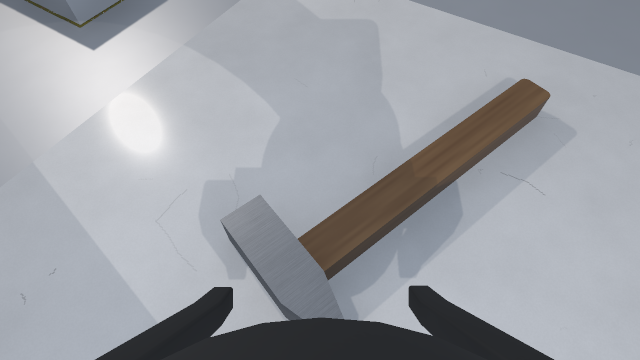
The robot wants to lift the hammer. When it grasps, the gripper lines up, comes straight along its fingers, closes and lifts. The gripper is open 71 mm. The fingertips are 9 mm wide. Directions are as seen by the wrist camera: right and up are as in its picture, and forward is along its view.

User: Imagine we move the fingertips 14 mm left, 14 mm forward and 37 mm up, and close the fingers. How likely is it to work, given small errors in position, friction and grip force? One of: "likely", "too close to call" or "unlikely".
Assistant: unlikely

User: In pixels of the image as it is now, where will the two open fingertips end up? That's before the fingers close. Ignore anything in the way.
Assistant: (207, 205) and (368, 204)

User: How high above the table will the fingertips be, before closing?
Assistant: 29 mm
